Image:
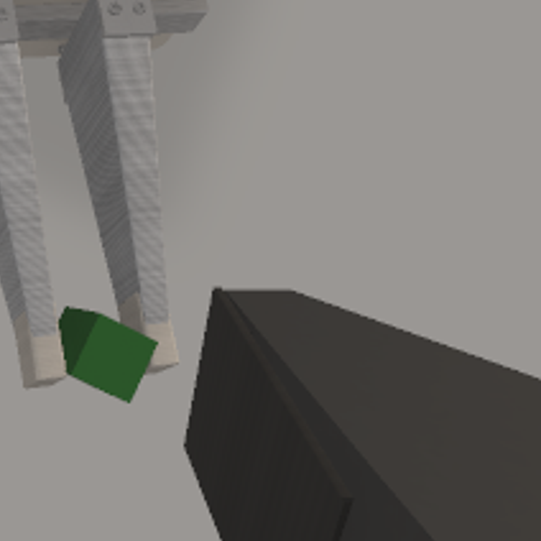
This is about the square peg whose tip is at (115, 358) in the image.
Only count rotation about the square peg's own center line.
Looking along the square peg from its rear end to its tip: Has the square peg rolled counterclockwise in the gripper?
yes
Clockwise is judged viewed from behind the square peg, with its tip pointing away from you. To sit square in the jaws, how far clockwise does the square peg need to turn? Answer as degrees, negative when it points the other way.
31
